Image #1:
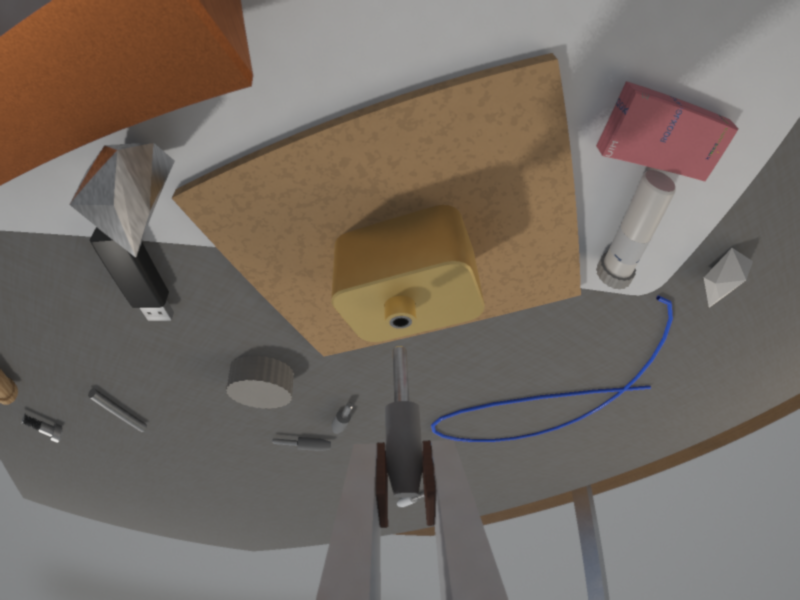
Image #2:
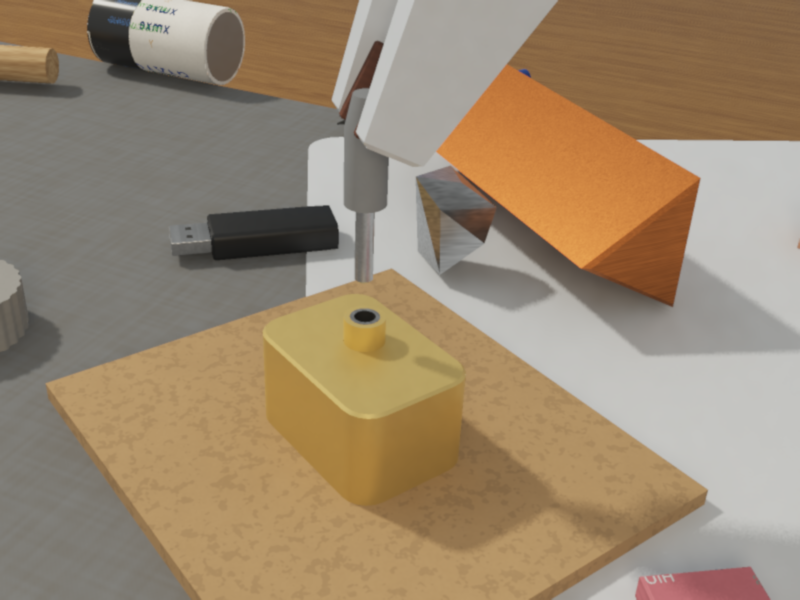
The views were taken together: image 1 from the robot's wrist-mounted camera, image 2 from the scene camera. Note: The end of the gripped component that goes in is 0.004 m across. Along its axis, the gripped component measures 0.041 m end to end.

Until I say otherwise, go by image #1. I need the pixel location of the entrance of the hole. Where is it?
x=400, y=322
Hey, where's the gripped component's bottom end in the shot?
x=399, y=348
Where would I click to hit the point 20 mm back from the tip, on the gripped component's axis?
x=402, y=415
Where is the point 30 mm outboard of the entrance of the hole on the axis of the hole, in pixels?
x=406, y=419
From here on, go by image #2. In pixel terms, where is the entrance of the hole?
x=364, y=316
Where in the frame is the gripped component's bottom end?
x=363, y=280
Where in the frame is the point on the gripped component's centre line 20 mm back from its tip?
x=365, y=194
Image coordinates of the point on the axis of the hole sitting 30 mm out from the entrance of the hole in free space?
x=368, y=190
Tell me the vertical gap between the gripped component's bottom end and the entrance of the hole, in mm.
9
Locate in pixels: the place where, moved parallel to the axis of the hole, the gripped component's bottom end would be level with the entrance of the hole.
x=362, y=314
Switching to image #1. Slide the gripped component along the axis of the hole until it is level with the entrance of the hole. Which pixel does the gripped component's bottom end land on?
x=398, y=322
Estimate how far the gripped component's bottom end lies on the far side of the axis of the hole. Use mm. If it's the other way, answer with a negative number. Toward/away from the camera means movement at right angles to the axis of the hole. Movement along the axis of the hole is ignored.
0
